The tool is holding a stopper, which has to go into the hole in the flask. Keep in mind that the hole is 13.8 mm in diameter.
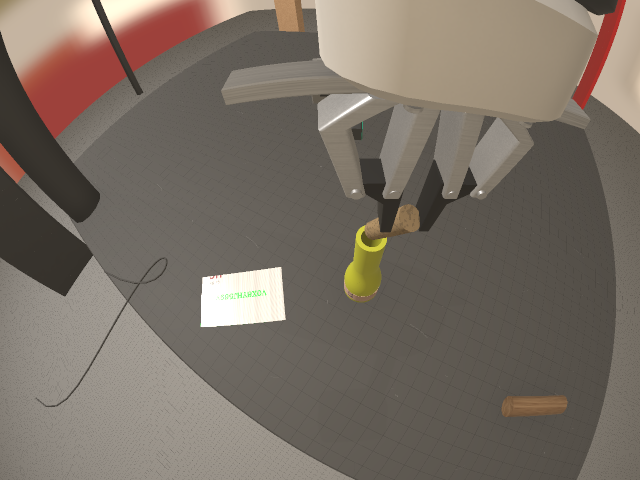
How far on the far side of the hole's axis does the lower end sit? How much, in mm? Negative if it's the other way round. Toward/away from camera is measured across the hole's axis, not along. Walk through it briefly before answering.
Lower end at [372, 230], hole at [371, 237]
Gap along the axis ≈ 7.4 mm
Pushed straight in, it lands at [371, 236]
Its miss has a component of 1.0 px farther from the camera
Scale that way ≈ 1.33 px/mm
Offset = 1.0 / 1.33 = 0.8 mm
Final answer: 0.8
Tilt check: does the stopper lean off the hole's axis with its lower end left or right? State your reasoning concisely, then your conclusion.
Lower end at [372, 230]
30 mm back along its center line: [400, 221]
If it were straight, that would be at [378, 200]
The difference has a component of 25.9 px right
At about 1.89 px/mm, that's 25.9 / 1.89 = 13.7 mm
Its top leans asin(13.7 / 30) = 27° that way, so its lower end points left
Final answer: left
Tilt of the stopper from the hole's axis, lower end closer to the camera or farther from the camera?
farther
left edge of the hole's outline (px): [361, 235]
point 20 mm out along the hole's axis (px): [375, 220]
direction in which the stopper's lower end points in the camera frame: [-0.28, 0.13, 0.95]
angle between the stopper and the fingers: 30°
